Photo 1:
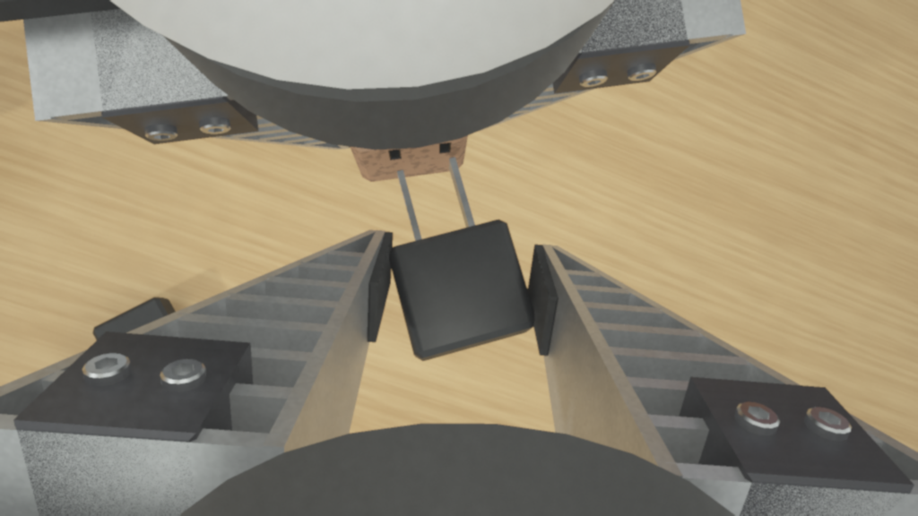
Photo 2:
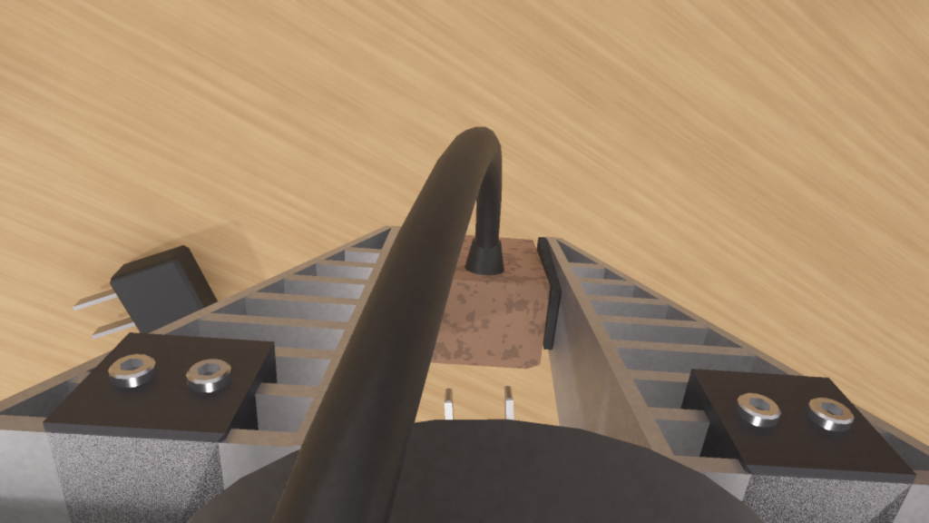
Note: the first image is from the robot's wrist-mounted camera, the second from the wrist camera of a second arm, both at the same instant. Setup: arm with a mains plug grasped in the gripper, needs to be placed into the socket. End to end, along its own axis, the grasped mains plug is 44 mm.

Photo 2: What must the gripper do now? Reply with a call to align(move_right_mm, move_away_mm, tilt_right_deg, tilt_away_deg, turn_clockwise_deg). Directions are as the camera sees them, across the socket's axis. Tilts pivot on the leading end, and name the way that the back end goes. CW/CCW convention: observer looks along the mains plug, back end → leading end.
align(-1.1, 5.8, -7, 4, 0)
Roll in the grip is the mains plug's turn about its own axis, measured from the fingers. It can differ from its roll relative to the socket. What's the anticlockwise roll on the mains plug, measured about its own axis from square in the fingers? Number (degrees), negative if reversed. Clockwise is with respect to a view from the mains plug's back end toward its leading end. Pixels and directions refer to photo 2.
1
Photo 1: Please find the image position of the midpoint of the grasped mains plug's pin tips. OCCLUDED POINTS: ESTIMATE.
(426, 167)
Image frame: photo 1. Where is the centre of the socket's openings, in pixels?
(420, 151)
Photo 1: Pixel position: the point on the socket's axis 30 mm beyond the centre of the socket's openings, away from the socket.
(437, 268)
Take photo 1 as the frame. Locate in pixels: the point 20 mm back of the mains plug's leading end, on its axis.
(448, 245)
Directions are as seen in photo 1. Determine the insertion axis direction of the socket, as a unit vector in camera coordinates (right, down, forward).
[-0.15, -0.98, 0.15]
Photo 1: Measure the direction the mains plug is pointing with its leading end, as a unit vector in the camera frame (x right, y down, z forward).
[-0.27, -0.94, 0.21]
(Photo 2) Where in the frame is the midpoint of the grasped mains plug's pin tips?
(478, 393)
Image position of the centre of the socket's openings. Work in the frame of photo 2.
(476, 353)
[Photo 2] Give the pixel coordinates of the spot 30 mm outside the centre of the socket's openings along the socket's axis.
(466, 469)
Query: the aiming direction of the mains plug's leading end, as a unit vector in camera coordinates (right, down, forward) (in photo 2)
[-0.04, -0.97, -0.25]
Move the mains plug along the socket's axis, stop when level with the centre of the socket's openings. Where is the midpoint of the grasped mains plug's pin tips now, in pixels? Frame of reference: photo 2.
(480, 366)
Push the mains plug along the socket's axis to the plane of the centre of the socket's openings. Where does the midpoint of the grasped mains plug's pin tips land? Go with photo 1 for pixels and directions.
(422, 143)
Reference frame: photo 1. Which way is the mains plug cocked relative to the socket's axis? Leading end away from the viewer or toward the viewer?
Away
